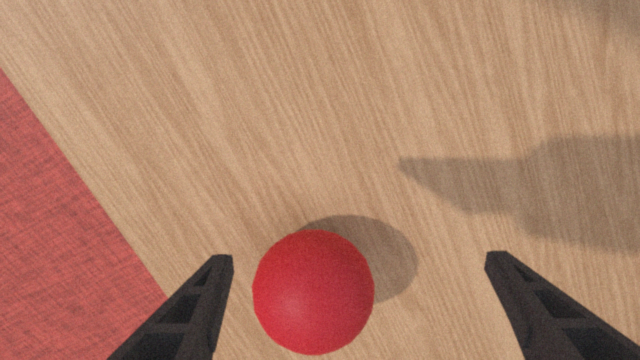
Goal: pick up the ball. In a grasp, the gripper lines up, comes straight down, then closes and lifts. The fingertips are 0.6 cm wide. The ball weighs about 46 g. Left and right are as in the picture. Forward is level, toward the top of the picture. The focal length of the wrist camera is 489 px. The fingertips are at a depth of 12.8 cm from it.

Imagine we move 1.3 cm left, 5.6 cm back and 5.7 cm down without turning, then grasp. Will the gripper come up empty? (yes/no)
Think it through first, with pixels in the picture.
Open fingertips: (233, 288) and (391, 286)
Their height above the table: 3.2 cm
Way in: clear.
The fingers overlap it by 2.1 cm from their tips.
Width at the pads: 5.0 cm
Once gripped, the pads press on it about 10° from head-on.
Weight: about 46 g
Center of mass: (313, 290), 0.6 cm horizontally from the middle of where it's gripped
The pads can hold that.
Answer: no

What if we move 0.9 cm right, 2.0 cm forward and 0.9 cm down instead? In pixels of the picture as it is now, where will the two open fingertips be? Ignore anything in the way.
(267, 181) and (520, 178)

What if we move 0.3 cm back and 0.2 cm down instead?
(234, 266) and (478, 263)

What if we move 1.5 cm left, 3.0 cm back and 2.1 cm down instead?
(204, 298) and (404, 295)
